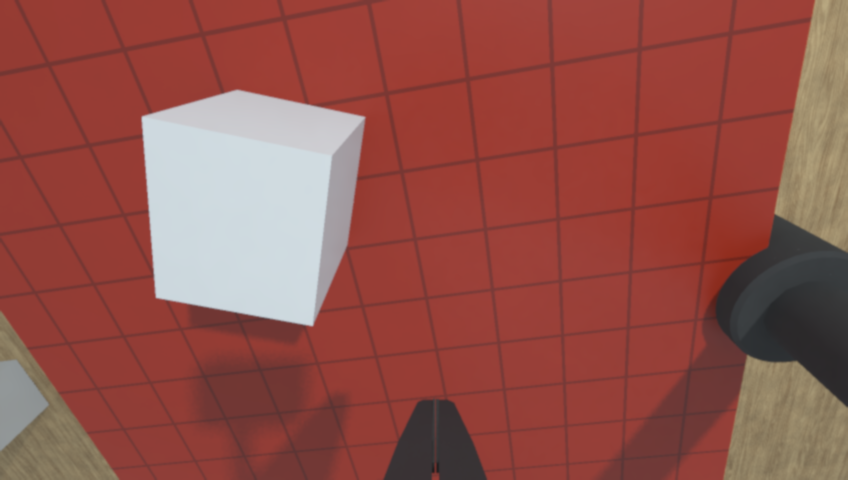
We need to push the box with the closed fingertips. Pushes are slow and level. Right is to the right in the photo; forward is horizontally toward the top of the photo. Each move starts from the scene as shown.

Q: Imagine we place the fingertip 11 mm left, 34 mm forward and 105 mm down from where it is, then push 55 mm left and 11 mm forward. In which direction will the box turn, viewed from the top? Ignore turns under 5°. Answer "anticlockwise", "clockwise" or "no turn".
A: anticlockwise

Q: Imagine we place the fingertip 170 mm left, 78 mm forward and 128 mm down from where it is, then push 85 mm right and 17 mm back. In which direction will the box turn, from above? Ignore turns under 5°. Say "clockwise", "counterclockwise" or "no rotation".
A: clockwise

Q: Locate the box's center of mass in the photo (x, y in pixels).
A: [271, 197]

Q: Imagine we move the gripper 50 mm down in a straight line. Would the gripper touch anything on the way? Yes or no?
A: No

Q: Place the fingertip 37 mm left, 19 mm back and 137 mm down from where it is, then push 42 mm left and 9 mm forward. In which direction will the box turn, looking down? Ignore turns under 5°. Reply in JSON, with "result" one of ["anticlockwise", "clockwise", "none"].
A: {"result": "clockwise"}

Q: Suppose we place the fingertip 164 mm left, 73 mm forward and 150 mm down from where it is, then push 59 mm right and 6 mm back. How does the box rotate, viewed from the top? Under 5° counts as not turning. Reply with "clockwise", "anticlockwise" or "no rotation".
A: clockwise

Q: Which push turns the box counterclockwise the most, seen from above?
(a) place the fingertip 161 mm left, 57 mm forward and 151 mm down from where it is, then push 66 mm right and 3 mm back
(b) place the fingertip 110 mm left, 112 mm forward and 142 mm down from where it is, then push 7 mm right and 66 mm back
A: (b)

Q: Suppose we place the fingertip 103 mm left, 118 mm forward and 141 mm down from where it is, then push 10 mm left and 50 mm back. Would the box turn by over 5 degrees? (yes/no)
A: yes
